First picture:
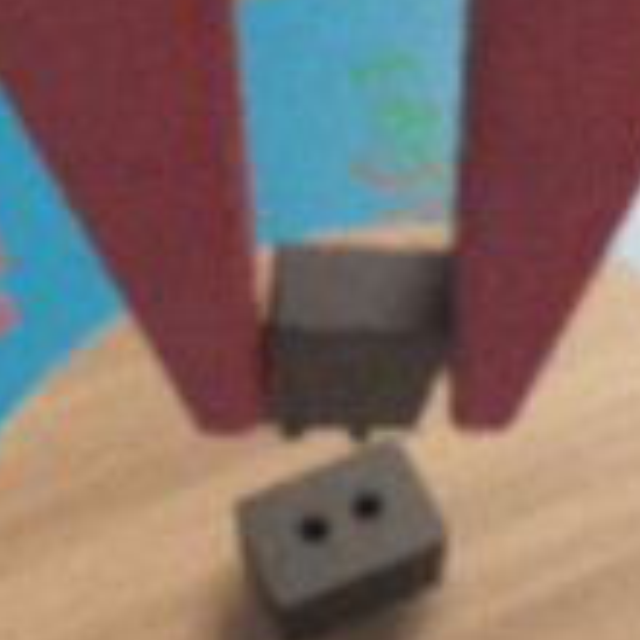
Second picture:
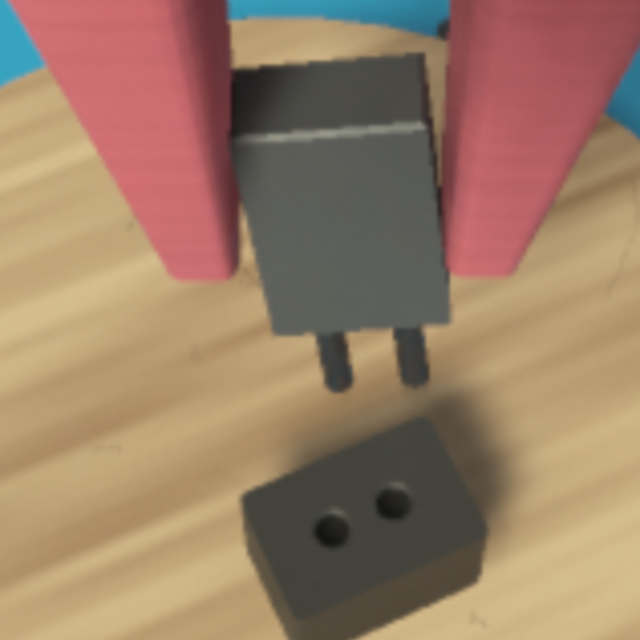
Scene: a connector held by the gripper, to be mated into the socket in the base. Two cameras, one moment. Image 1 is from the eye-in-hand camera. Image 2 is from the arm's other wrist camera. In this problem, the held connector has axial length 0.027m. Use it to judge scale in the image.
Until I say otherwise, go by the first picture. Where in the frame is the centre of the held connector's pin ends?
(325, 431)

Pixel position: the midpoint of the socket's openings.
(340, 518)

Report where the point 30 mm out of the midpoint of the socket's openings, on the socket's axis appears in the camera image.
(335, 333)

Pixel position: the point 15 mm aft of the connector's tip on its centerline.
(345, 360)

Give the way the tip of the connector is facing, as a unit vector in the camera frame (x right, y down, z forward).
[-0.10, 0.36, 0.93]

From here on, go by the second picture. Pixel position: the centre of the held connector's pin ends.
(377, 378)

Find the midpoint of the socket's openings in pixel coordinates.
(363, 514)

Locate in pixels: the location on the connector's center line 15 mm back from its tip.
(351, 235)

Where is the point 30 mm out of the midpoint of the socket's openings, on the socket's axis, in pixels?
(364, 332)

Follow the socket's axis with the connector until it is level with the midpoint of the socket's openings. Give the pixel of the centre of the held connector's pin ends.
(374, 489)

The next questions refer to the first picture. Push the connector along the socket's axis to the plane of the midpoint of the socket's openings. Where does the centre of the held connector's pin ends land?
(330, 540)

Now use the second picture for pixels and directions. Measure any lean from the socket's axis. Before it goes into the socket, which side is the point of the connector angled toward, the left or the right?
It's angled toward the right.

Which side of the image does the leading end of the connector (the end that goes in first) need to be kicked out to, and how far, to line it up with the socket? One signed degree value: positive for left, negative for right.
7°

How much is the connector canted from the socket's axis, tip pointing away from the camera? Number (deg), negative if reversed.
-10

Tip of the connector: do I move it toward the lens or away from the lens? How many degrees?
Away from the lens, 10°

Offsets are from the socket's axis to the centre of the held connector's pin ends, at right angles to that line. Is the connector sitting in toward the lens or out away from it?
out

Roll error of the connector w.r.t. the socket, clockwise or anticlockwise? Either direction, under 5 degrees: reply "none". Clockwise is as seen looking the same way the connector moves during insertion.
Clockwise

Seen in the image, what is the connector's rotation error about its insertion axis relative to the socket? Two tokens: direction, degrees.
clockwise 24

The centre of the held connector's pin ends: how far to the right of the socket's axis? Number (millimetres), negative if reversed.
0.8

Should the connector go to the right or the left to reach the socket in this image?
The left

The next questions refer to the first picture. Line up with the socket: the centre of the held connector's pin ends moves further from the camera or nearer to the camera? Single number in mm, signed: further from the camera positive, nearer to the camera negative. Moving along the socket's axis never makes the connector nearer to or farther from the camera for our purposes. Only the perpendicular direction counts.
2.0

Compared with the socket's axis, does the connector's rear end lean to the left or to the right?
Right

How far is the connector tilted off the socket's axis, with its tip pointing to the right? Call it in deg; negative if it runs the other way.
-6
